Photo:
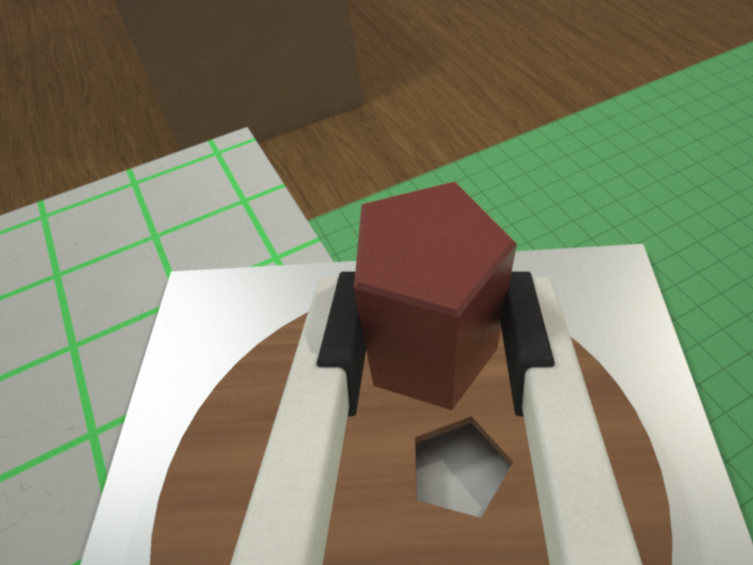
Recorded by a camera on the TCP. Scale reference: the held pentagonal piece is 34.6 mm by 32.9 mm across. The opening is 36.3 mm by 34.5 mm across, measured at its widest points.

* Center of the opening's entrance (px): x=459, y=465
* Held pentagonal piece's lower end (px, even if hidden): x=430, y=350
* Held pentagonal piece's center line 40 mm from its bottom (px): x=429, y=267
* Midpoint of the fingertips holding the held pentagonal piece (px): x=435, y=296
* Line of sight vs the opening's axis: 22 deg
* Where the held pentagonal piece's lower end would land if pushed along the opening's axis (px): x=438, y=455
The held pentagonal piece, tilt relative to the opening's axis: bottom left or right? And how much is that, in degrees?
Left, 2 deg
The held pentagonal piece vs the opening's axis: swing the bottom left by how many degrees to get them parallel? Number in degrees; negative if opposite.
-2
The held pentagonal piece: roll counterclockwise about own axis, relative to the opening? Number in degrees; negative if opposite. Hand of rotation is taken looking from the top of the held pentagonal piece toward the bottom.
-3
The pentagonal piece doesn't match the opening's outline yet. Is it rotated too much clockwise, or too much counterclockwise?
It's rotated too much clockwise.
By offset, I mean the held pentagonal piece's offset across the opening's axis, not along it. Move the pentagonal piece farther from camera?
No
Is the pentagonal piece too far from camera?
Yes
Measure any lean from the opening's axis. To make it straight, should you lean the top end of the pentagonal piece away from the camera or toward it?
away
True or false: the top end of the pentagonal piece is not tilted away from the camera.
True
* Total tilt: 6 deg
